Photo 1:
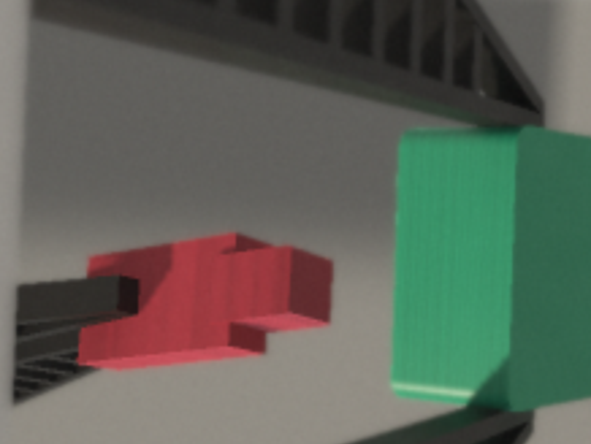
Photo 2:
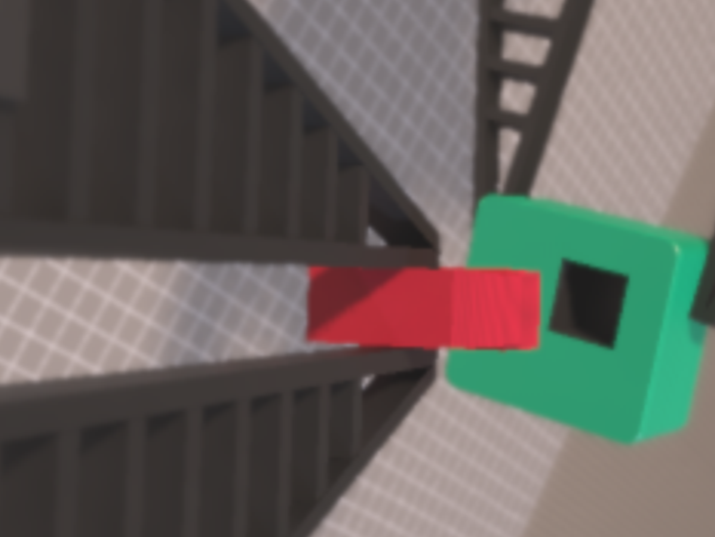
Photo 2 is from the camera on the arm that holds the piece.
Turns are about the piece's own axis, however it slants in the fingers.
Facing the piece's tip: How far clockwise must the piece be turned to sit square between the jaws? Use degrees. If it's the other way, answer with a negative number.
0
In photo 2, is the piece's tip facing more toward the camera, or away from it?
away
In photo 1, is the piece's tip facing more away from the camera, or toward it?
toward
